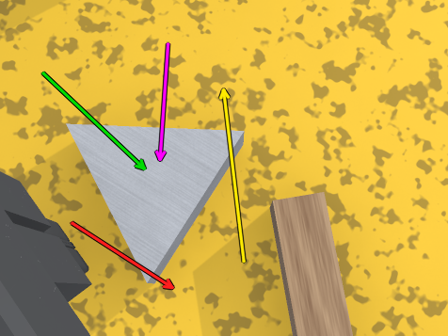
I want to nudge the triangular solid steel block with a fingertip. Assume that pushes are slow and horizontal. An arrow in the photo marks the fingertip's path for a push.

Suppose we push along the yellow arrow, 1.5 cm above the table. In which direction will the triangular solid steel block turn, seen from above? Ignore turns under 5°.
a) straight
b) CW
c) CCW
c
